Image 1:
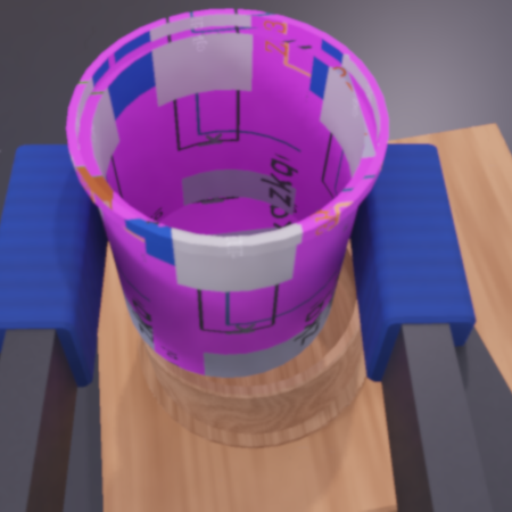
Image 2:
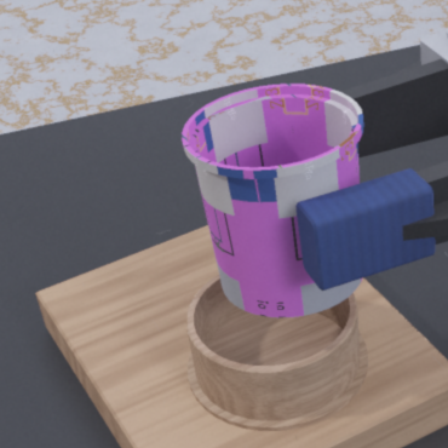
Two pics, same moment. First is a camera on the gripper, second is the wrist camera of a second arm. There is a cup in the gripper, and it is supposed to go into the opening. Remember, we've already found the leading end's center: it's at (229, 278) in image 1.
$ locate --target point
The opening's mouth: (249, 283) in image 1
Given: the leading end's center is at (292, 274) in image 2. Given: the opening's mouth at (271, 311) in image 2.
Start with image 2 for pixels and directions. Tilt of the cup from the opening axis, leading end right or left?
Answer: Right

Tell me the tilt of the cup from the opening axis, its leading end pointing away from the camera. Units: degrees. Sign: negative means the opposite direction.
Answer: -4.9

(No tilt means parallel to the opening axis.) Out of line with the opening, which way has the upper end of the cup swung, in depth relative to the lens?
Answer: Away from the lens
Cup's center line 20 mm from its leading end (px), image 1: (229, 202)
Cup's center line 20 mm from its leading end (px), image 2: (282, 199)
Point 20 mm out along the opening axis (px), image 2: (263, 244)
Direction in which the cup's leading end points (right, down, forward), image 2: [0.09, 0.78, 0.62]
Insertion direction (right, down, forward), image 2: [0.06, 0.73, 0.68]
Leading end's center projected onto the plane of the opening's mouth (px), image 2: (296, 309)
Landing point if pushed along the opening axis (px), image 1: (236, 312)

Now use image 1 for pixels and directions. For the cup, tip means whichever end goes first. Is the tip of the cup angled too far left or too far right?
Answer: Too far left
